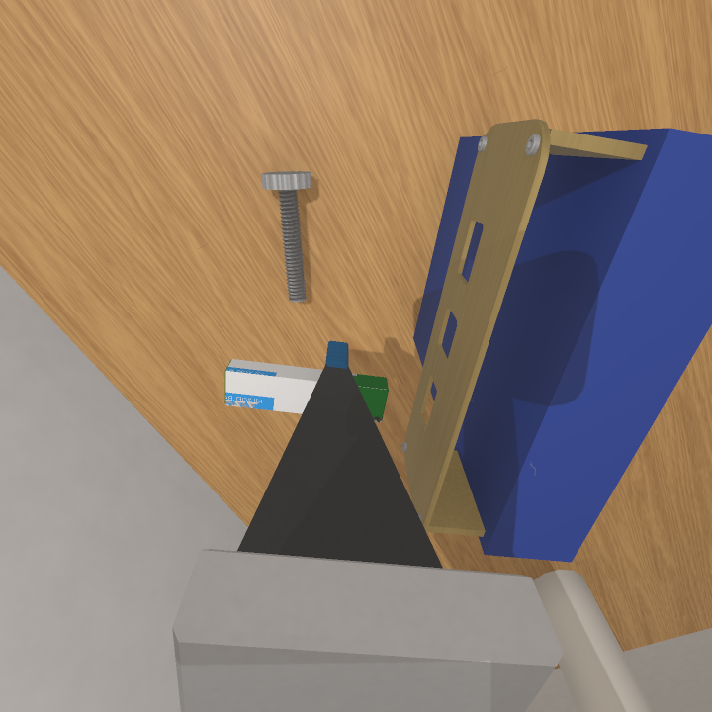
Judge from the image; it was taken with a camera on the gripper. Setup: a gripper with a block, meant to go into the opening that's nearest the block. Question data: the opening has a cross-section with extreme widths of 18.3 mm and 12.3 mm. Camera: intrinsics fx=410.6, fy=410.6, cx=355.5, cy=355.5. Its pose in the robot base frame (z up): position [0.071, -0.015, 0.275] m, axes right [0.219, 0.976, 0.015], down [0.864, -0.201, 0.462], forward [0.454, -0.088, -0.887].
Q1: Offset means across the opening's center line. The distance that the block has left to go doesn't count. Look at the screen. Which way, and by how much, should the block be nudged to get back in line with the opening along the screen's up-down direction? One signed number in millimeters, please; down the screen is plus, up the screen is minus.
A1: -0.8 mm

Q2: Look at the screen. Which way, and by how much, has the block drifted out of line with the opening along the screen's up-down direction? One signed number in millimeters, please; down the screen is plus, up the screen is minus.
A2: +0.8 mm

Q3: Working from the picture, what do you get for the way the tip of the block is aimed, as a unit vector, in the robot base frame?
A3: [0.36, 0.93, 0.00]

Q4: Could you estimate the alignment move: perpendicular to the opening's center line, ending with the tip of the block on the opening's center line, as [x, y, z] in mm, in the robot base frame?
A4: [-0.9, 0.4, 0.2]

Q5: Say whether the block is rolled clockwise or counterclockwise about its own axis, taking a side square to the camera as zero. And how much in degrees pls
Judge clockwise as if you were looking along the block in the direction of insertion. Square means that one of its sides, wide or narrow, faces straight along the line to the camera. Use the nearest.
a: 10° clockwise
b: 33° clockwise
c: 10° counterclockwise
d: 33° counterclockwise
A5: b

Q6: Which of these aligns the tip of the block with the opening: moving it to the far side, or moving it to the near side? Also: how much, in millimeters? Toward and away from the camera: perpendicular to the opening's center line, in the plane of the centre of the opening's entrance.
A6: 0.7 mm to the near side

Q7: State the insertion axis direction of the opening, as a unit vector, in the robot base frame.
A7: [0.36, 0.93, 0.00]
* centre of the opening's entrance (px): (428, 403)
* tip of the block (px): (384, 400)
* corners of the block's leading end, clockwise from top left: (386, 379), (388, 390), (382, 421), (380, 409)
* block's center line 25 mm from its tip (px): (317, 392)
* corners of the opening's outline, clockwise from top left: (430, 373), (437, 391), (425, 432), (420, 413)
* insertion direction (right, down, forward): [0.99, 0.12, 0.08]
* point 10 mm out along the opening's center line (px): (401, 400)
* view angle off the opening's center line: 75°
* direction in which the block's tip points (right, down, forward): [0.99, 0.12, 0.08]
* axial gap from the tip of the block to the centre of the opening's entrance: 16.3 mm
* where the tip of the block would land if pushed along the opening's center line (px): (427, 405)
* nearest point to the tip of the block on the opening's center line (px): (384, 398)
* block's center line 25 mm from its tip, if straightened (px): (317, 392)
